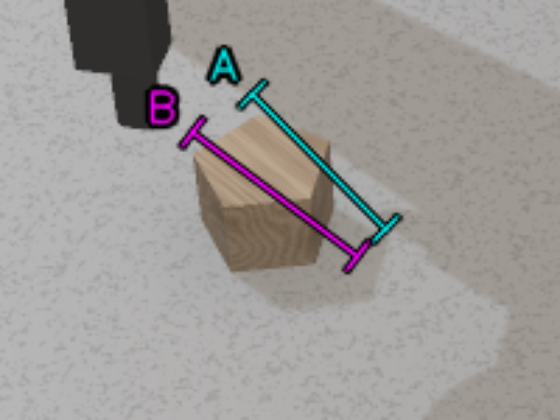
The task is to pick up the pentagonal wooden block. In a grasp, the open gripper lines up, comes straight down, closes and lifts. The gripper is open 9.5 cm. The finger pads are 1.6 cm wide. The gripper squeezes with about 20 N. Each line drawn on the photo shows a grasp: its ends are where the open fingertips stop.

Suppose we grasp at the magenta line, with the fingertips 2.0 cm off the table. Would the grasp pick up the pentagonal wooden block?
Yes.
